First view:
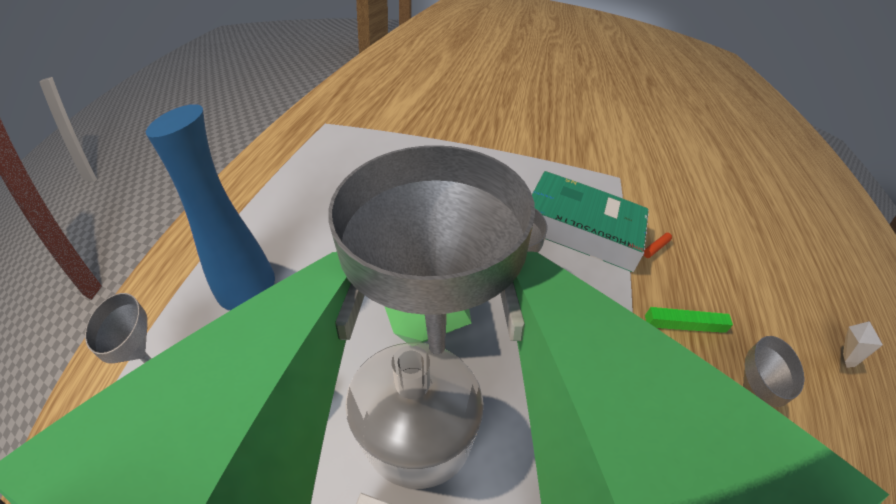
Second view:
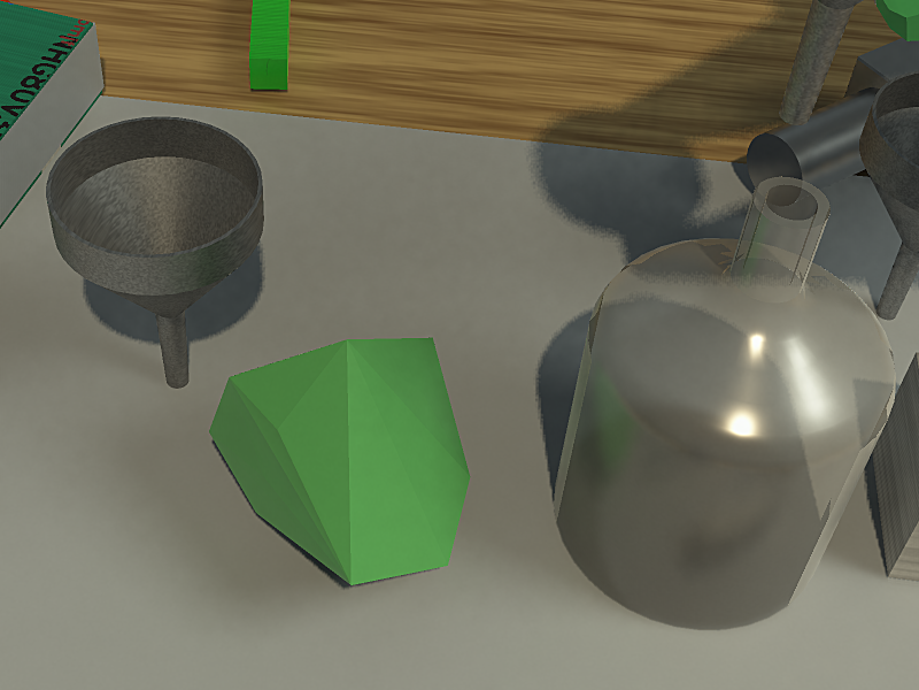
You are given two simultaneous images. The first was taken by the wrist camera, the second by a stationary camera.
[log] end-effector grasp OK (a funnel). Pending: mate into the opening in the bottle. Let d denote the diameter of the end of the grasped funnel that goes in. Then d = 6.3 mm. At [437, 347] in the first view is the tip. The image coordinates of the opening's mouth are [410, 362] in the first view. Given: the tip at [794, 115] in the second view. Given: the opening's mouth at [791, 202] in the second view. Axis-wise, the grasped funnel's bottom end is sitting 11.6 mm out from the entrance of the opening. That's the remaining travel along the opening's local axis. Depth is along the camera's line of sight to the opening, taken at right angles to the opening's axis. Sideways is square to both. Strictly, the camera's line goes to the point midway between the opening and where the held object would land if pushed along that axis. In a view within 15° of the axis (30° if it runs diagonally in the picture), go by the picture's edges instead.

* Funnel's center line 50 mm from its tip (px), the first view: [432, 230]
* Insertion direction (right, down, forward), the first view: [-0.04, 0.68, 0.73]
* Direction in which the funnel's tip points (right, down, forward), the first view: [0.00, 0.69, 0.73]
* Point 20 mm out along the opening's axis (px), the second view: [823, 107]
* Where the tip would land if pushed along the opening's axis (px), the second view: [777, 168]
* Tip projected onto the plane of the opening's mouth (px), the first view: [436, 364]
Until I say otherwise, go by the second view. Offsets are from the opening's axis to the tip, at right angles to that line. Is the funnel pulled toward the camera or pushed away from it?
pushed
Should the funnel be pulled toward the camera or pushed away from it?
pulled
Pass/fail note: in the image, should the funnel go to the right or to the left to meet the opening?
To the right
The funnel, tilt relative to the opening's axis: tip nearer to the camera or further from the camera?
Further
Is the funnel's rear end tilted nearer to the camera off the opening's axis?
Yes
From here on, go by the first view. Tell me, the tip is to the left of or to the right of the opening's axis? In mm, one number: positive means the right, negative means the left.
+8.6
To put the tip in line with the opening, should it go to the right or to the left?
Left
